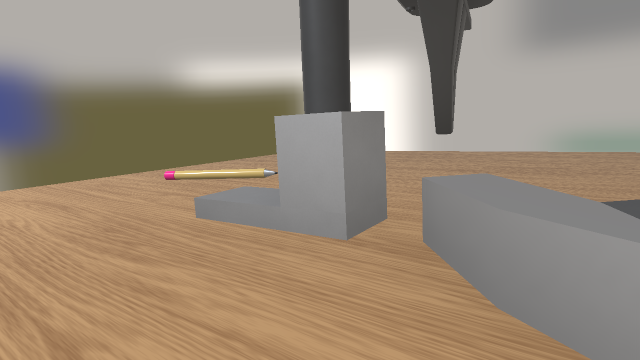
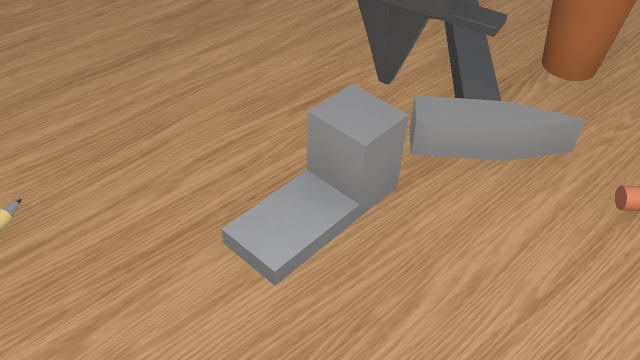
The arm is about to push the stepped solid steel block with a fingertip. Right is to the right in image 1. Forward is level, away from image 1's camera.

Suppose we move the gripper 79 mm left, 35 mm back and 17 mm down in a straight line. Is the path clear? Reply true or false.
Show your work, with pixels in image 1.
Path of the gripper's tip: (444, 134) to (283, 187)
Height above the table: 48 mm to 31 mm
After 55 mm, a finger hits the stepped solid steel block at (349, 111).
Answer: false
